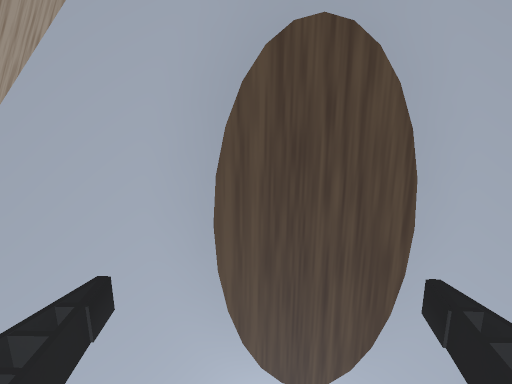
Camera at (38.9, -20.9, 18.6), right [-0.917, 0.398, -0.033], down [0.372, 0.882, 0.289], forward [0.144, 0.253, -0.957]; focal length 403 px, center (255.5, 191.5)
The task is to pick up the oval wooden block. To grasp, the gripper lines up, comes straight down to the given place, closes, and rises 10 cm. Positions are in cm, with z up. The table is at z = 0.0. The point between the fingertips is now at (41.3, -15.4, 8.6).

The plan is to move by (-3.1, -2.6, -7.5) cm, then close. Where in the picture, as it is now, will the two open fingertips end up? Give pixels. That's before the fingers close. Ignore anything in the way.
(208, 129) and (411, 128)

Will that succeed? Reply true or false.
true
